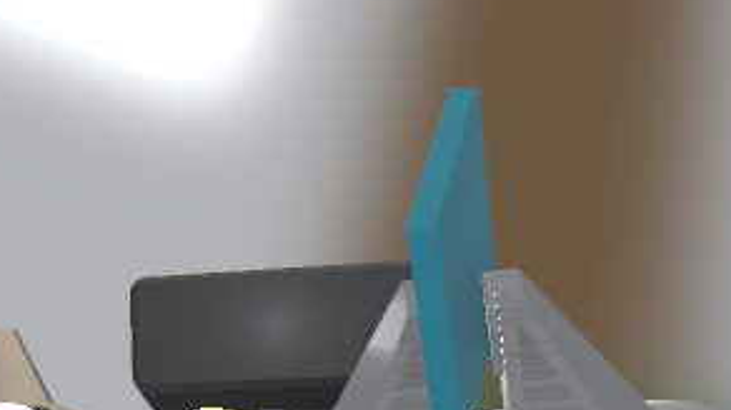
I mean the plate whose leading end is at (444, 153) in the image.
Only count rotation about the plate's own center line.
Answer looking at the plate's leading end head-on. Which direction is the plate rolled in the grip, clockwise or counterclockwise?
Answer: clockwise
